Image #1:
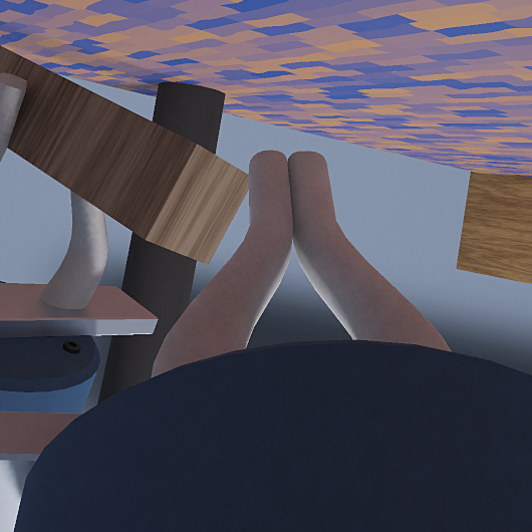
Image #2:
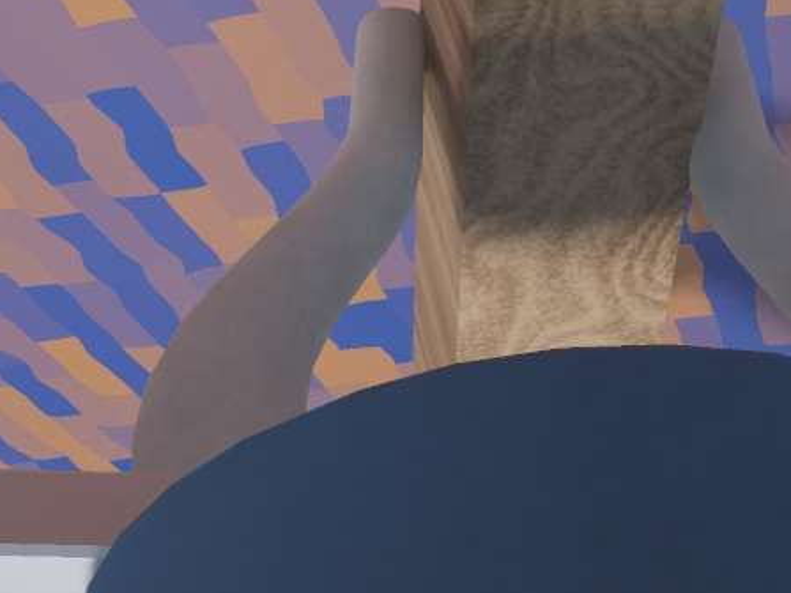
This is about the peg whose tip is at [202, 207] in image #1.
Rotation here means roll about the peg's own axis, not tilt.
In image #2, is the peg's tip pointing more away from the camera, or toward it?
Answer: Away
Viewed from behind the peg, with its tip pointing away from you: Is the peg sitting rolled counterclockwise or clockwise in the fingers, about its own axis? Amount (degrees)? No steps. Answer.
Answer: 12° counterclockwise
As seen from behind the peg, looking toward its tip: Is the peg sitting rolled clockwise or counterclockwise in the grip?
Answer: Counterclockwise
